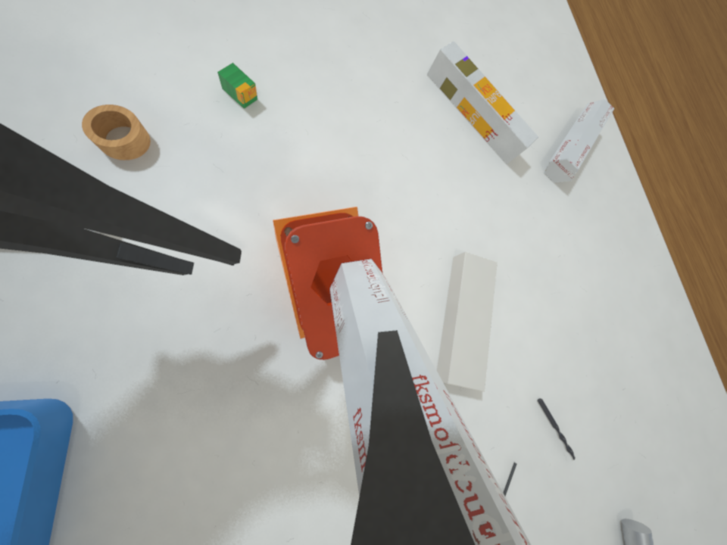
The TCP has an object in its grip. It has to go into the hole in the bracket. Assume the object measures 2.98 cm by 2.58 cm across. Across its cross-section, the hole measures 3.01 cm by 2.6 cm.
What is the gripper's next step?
Swing the object's back end 10° to the right and 11° toward the top of the picture, pivoting on its tip. Shift the object 8 mm to the left and 1 mm toward the bottom of the picture. Then guide it straight in.
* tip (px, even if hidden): (358, 283)
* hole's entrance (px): (337, 280)
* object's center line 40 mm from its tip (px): (375, 333)
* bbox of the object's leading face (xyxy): [332, 260, 383, 304]
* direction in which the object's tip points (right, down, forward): [-0.18, -0.45, 0.88]
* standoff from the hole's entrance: 11 mm
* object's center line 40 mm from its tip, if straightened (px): (393, 314)
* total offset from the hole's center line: 8 mm
